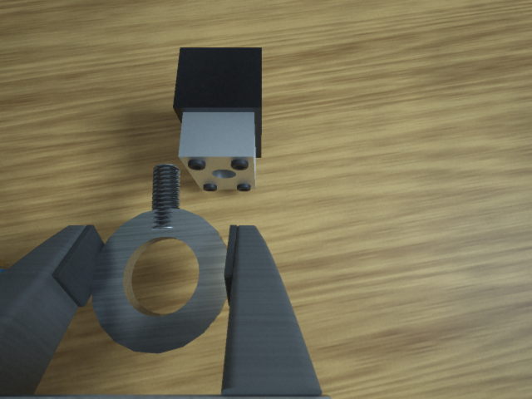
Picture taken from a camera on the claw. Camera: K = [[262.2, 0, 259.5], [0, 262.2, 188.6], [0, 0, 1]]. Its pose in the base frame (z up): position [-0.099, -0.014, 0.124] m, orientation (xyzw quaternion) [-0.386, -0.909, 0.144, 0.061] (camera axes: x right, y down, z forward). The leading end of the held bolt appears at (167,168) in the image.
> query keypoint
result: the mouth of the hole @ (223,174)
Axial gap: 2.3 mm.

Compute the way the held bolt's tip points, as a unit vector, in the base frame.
[-0.66, -0.75, 0.00]
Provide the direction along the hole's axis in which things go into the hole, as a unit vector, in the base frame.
[-0.72, -0.69, 0.00]
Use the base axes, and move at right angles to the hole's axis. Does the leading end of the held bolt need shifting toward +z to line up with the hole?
no
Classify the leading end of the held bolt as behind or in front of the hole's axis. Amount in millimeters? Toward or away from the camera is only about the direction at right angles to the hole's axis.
in front, 6.6 mm
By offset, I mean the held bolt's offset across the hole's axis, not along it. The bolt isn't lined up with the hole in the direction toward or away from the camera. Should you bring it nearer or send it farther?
Farther
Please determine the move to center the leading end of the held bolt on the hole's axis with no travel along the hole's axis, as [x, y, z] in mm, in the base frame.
[-13.8, 14.3, -11.9]
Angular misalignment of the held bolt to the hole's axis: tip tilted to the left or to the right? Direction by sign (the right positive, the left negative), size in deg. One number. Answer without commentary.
-5
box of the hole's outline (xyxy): [211, 169, 236, 178]
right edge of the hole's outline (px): (235,175)
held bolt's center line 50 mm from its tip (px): (163,312)
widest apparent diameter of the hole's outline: 25 px
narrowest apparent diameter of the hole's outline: 9 px
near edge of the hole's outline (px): (225,169)
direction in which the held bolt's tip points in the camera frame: [-0.09, -0.95, 0.31]
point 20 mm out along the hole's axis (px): (221,220)
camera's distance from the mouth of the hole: 11.2 cm
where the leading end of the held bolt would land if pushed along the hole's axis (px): (167,162)
